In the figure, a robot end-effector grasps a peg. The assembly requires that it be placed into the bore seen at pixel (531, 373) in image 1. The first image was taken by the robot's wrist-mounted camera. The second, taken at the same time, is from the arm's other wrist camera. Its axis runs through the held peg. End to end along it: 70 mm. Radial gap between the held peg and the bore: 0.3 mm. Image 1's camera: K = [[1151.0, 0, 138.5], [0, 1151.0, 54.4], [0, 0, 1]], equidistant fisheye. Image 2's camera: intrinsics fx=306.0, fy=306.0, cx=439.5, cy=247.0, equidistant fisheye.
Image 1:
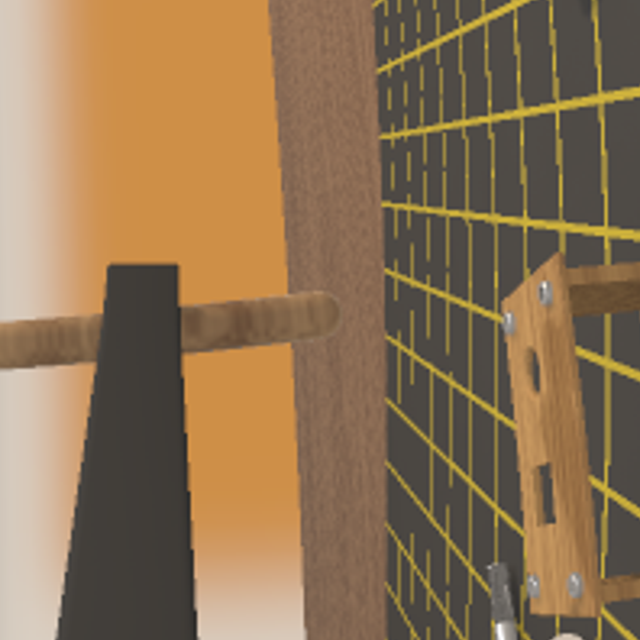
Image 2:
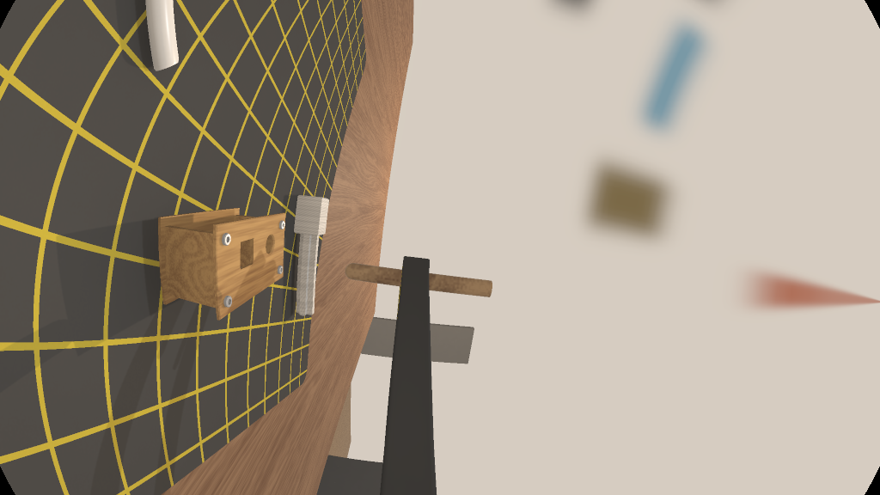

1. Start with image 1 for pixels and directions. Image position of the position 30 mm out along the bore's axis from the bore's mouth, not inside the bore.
[367, 386]
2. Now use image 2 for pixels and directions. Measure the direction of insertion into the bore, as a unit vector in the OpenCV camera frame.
[-0.99, -0.12, -0.10]
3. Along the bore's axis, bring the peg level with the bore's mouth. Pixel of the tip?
[279, 260]
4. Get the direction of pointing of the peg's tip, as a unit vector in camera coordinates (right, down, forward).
[-0.99, -0.13, -0.04]
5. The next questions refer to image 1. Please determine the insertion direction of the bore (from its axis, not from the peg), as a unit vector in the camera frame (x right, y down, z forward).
[1.00, -0.03, -0.01]
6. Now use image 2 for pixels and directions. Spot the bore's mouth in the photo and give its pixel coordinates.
[270, 244]
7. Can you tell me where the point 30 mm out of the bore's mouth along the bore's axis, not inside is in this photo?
[330, 252]
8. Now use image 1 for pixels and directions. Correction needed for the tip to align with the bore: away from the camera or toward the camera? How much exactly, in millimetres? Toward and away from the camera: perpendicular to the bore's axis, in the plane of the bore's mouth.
Away, 7.8 mm
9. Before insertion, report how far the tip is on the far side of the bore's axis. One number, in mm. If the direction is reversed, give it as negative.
-7.8
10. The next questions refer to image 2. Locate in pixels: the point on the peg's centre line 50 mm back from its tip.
[448, 284]
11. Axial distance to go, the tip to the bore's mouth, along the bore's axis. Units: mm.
35.2 mm
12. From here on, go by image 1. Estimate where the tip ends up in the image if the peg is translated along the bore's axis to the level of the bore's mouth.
[540, 298]
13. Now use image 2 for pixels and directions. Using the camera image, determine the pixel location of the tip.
[345, 270]
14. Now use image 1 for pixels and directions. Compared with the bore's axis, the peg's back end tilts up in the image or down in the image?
Down
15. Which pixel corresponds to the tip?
[341, 312]
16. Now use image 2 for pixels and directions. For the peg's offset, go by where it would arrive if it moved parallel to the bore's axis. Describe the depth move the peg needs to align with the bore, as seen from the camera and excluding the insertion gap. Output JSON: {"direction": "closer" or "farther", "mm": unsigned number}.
{"direction": "closer", "mm": 13.4}
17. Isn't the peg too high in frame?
No
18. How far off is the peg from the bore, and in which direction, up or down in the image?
7.0 mm down
